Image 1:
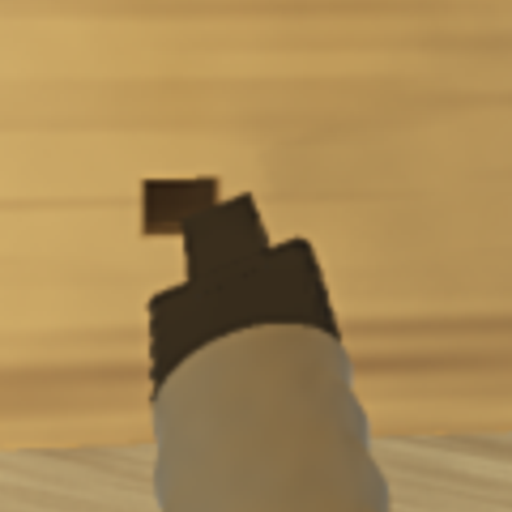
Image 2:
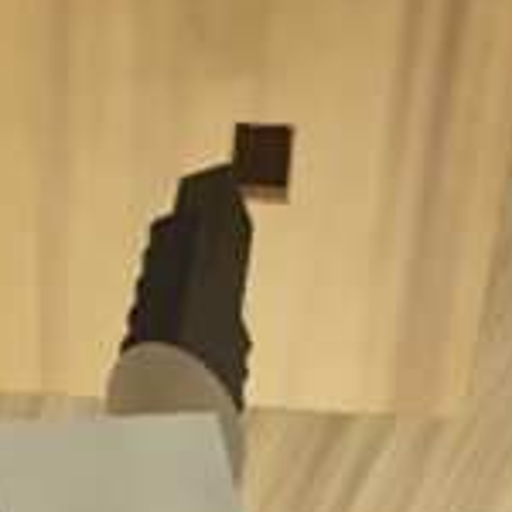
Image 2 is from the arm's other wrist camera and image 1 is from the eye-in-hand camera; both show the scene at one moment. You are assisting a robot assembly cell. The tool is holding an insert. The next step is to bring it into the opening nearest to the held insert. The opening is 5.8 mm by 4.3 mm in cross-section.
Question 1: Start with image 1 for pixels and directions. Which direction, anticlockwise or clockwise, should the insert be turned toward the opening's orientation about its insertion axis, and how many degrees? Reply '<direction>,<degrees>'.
clockwise,22.6
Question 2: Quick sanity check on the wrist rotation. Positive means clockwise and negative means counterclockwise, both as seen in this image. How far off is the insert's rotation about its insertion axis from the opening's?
-22.6°
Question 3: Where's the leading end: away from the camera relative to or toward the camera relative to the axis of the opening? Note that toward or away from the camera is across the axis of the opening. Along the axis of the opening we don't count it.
Toward
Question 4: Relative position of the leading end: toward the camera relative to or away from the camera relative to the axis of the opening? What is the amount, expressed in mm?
Toward, 2 mm
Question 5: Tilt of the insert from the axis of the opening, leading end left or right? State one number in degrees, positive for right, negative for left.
3.7
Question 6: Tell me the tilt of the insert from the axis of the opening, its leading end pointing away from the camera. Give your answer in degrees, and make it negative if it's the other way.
3.1
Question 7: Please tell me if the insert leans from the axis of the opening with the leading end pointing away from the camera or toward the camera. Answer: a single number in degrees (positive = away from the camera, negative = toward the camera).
3.1
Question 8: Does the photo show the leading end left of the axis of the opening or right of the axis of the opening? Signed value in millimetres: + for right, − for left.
3
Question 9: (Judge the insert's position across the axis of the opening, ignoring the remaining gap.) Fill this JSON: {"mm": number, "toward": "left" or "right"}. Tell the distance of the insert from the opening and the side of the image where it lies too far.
{"mm": 3, "toward": "right"}
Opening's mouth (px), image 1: (181, 207)
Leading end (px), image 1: (225, 227)
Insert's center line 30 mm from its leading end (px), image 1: (254, 413)
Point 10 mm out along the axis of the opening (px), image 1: (196, 256)
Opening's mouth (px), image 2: (260, 163)
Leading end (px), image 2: (217, 200)
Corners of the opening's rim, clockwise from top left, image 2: (235, 124), (293, 127), (286, 201), (229, 198)
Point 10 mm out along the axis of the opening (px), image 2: (257, 215)
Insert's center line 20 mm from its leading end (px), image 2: (189, 355)
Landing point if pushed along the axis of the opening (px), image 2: (225, 138)
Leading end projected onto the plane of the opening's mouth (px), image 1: (204, 170)
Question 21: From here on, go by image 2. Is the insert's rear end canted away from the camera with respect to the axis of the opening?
Yes
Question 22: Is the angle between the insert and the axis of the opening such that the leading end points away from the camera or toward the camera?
Toward
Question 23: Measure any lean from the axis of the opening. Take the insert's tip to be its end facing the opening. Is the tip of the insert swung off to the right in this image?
Yes.
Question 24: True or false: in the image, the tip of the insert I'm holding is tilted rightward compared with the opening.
True
